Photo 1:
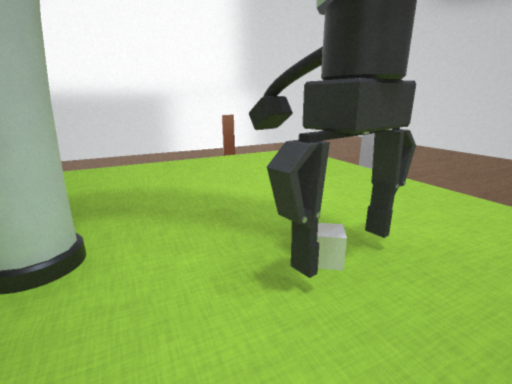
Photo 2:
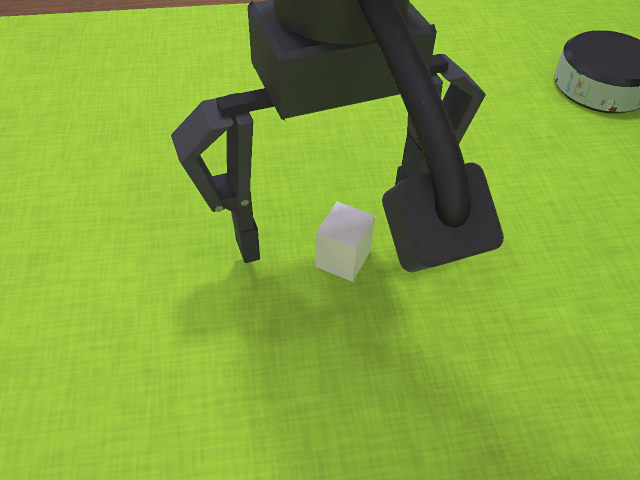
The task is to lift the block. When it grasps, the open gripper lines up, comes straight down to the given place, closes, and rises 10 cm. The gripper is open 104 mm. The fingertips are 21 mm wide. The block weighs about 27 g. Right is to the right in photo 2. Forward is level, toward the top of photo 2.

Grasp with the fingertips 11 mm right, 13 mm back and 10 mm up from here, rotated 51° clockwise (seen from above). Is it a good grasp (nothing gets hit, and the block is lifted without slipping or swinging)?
Yes
